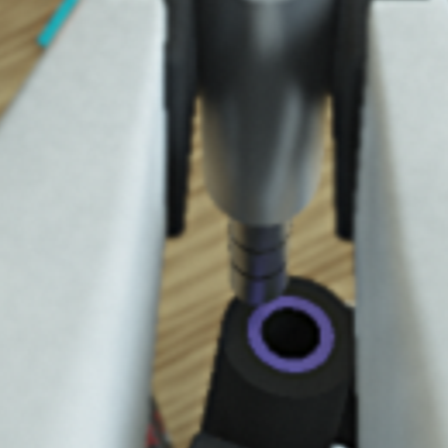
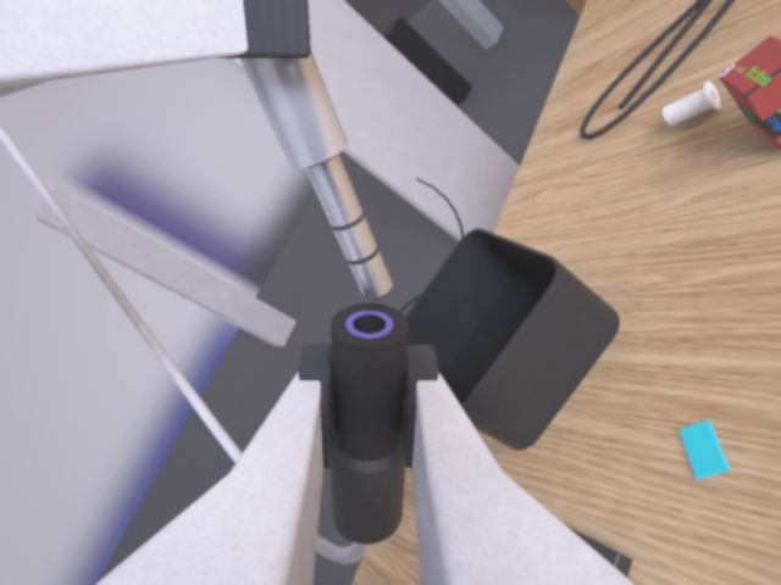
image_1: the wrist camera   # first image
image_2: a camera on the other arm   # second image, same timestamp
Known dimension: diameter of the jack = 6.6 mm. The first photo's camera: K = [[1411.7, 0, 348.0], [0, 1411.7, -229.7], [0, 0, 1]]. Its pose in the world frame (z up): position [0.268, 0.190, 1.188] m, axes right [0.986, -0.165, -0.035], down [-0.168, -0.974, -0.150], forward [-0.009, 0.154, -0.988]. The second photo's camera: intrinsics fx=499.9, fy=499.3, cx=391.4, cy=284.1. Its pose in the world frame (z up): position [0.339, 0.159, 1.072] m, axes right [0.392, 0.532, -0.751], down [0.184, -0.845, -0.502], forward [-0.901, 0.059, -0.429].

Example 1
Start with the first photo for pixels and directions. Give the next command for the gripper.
Swing the held plug's back end 3° to the right and 21° away from the viewer, pivoting on its leading end. Shift the held plug 5 mm to the right and 3 mm toward the viewer. Then slide it straight in.
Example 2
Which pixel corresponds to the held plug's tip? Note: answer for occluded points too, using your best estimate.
(258, 278)
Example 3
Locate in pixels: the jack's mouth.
(290, 333)
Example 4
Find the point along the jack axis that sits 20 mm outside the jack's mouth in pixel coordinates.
(321, 206)
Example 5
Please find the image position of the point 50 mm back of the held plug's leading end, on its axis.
(265, 68)
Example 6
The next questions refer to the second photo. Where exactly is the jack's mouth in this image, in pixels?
(369, 323)
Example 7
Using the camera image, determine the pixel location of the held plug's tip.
(379, 292)
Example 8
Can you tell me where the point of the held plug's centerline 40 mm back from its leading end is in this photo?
(294, 96)
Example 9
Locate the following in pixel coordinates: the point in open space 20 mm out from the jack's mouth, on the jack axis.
(370, 231)
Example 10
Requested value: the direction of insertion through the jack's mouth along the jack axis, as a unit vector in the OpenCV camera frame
[-0.03, 0.86, 0.51]
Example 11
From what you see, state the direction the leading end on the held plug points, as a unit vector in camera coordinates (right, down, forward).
[0.33, 0.80, 0.50]
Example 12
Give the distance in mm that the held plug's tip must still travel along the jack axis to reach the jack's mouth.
4 mm
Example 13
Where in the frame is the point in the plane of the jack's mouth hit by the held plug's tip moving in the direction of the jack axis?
(378, 309)
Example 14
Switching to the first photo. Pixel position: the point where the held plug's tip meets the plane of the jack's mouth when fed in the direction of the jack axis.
(253, 303)
